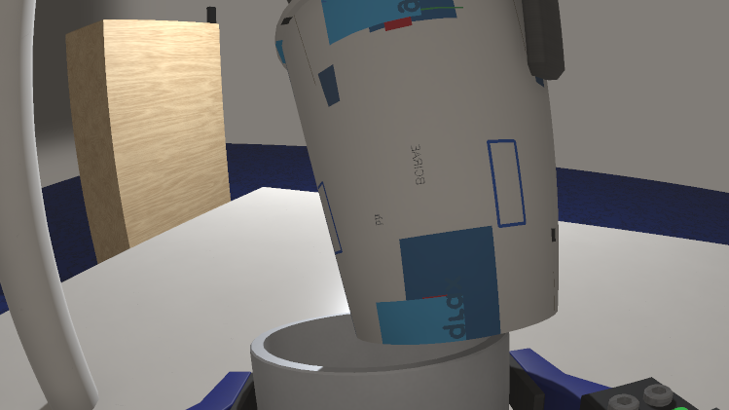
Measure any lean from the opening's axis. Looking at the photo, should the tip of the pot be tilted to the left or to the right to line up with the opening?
To the left.
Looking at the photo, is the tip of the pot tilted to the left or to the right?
To the right.
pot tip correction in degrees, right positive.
-3
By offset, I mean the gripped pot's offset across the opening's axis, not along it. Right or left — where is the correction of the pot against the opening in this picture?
Left
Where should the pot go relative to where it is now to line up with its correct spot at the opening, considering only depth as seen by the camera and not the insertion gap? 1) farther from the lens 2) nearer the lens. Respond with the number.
1
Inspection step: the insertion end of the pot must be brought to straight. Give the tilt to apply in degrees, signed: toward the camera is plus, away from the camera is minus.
-4°
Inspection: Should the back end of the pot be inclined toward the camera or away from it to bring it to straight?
The back end should be inclined 4° toward the camera.
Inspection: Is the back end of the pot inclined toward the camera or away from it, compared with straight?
The back end is inclined 4° away from the camera.
